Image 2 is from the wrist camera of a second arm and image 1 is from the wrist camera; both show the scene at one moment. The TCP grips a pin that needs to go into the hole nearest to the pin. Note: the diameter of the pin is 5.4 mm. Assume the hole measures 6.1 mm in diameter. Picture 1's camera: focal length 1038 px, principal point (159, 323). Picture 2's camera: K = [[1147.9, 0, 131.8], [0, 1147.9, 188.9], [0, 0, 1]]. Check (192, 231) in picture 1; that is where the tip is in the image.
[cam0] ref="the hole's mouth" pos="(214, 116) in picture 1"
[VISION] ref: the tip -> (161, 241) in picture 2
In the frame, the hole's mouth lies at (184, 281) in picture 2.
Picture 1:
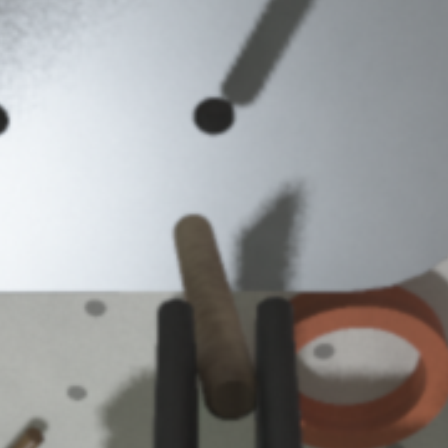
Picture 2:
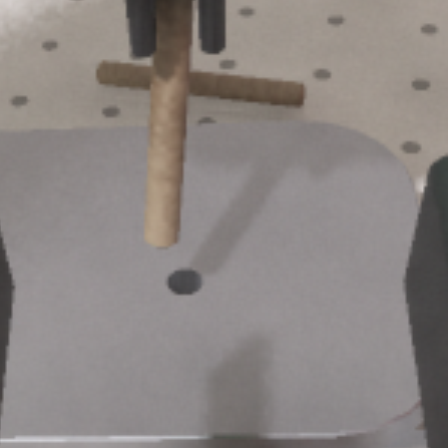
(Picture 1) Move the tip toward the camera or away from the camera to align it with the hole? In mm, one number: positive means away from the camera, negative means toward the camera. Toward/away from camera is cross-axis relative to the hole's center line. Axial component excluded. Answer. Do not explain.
-8
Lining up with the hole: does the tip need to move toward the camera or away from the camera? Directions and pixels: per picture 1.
toward
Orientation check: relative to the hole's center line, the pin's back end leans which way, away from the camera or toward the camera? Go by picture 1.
toward
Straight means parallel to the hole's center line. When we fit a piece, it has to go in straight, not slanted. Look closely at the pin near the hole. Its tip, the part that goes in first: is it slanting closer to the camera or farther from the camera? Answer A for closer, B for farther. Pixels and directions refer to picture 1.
B
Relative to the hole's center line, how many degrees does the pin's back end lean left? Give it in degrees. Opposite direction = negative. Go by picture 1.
-5
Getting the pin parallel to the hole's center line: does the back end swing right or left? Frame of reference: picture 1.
left
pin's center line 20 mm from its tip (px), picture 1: (206, 290)
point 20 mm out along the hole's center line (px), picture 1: (214, 190)
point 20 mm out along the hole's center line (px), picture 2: (179, 194)
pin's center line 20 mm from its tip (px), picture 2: (167, 123)
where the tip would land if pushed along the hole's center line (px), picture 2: (167, 317)
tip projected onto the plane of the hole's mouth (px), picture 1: (194, 164)
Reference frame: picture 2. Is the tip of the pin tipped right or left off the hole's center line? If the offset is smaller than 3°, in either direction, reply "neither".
left
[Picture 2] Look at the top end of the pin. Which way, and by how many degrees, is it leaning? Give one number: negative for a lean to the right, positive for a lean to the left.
-6°
